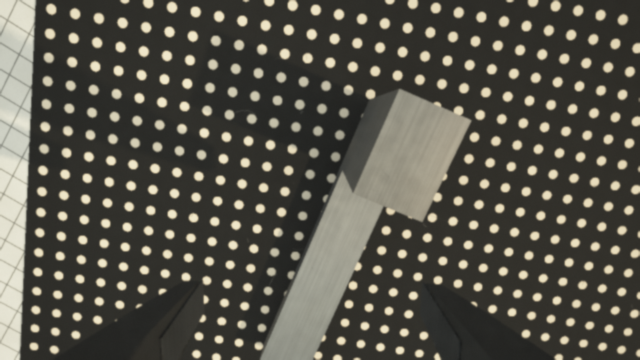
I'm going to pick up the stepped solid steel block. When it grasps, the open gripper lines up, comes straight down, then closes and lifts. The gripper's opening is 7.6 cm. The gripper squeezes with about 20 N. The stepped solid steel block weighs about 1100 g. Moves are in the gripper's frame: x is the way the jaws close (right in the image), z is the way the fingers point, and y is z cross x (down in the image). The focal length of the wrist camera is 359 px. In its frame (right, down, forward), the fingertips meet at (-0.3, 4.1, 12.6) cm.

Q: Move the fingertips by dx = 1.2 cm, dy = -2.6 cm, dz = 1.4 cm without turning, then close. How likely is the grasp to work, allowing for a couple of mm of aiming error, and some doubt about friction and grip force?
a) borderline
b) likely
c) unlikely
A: c
